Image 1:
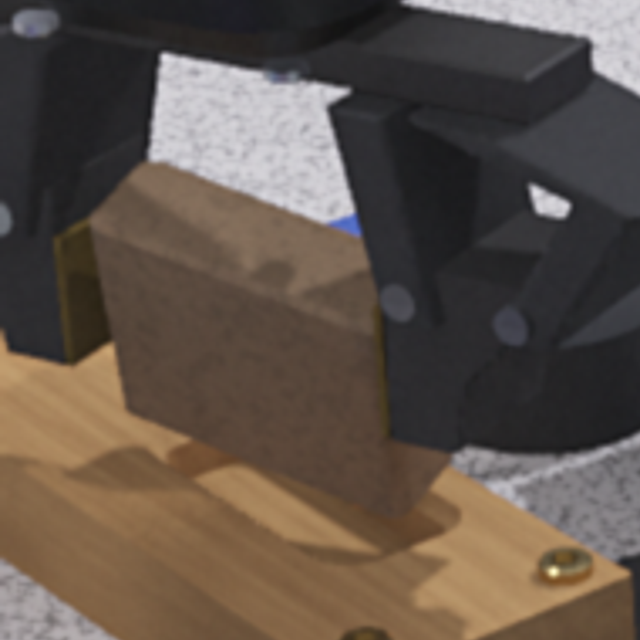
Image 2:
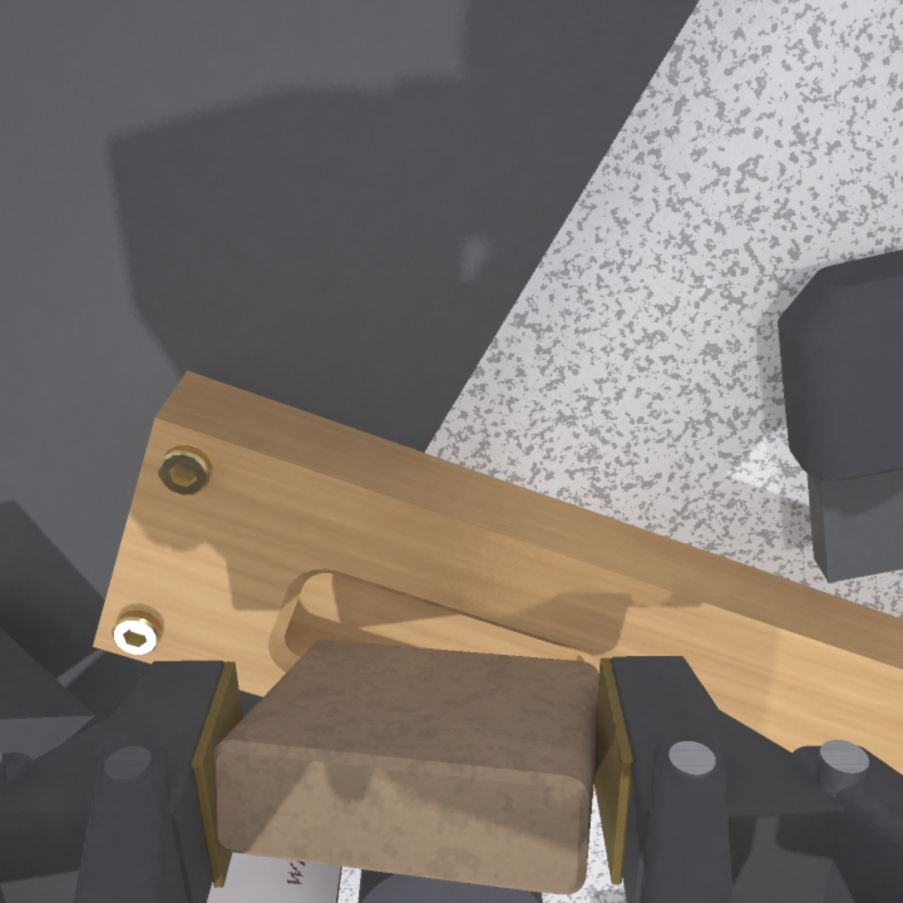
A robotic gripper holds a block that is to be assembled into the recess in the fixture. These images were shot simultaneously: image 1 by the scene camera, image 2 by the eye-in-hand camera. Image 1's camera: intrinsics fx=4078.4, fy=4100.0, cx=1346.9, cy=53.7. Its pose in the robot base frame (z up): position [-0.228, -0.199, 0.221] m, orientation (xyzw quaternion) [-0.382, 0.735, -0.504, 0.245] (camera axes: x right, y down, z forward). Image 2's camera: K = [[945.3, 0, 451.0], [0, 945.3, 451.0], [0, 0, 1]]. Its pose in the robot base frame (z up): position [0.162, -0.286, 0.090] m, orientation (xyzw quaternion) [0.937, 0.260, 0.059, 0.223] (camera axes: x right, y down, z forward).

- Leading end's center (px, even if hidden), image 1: (289, 434)
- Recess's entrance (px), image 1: (302, 479)
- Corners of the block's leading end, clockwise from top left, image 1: (182, 351), (451, 457), (399, 520), (128, 411)
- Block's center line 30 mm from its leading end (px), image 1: (263, 263)
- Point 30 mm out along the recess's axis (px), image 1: (284, 256)
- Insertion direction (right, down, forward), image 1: [-0.03, 0.93, 0.37]
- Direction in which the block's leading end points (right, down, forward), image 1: [-0.07, 0.73, 0.68]
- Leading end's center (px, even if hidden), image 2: (451, 693)
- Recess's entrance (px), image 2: (436, 662)
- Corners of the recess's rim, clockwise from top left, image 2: (308, 574), (596, 666), (551, 743), (276, 659)
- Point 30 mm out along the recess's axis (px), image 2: (431, 831)
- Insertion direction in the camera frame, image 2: [0.01, -0.45, 0.89]
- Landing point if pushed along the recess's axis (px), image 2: (451, 668)
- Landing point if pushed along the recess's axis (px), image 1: (292, 471)
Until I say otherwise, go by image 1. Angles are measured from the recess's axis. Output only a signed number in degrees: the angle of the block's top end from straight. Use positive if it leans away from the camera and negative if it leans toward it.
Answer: -21
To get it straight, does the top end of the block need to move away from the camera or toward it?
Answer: Away
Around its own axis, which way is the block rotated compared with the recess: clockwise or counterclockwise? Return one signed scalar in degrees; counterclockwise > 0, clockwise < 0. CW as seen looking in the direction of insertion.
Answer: 22
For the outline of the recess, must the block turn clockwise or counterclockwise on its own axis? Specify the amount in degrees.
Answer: Clockwise, 22°
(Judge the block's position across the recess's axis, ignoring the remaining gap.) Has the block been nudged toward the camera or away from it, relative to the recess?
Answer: Away from it
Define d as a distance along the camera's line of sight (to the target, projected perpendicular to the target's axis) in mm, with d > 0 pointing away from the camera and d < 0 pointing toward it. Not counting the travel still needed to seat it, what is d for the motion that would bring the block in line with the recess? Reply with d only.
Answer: -2.2
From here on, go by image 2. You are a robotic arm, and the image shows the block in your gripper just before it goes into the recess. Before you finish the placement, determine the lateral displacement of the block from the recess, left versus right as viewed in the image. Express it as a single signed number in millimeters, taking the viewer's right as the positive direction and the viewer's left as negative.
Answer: +2.3 mm
